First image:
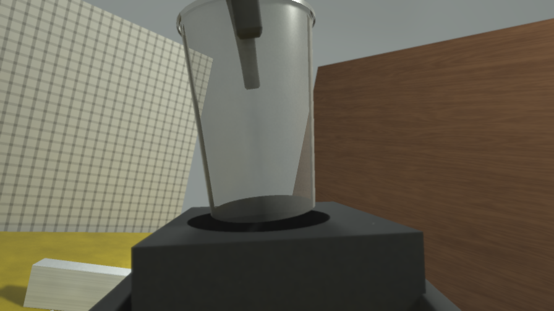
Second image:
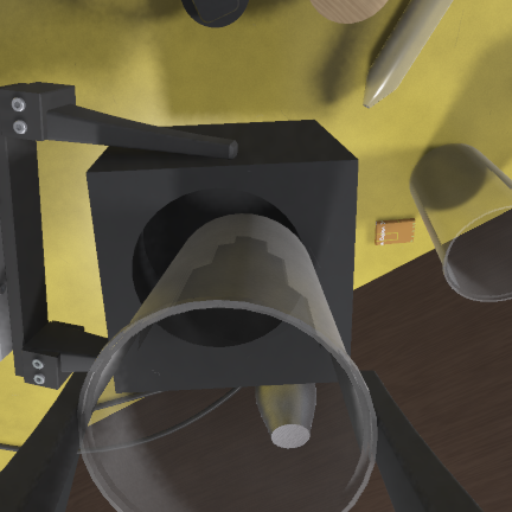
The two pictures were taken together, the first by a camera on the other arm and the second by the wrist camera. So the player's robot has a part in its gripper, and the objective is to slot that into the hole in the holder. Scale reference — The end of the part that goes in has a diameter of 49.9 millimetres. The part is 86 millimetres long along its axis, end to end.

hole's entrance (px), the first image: (259, 217)
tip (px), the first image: (263, 207)
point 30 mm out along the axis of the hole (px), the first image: (257, 151)
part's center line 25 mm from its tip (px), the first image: (258, 156)
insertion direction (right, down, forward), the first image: [0.03, 1.00, -0.03]
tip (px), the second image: (243, 280)
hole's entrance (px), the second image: (219, 272)
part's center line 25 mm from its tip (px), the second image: (240, 311)
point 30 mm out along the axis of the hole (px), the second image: (220, 313)
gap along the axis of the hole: 3.3 mm
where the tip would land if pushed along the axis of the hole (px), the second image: (243, 276)
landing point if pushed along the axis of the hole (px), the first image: (263, 214)
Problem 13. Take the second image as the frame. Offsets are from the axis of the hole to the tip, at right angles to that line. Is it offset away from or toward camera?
Away
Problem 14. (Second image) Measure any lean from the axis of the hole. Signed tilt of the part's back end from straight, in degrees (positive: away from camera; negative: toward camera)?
-4°
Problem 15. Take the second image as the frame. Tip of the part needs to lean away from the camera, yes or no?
No
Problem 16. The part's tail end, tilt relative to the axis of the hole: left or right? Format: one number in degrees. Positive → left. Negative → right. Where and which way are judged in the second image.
6
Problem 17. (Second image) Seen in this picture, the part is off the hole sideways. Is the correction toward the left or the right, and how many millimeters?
Toward the left, 8.5 mm
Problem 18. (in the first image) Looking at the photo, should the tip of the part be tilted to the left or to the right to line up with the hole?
To the left.
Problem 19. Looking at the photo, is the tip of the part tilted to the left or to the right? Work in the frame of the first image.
To the right.
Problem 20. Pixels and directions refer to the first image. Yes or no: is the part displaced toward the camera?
No
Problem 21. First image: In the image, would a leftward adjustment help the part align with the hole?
Yes
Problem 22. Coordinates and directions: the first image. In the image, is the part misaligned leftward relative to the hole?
No
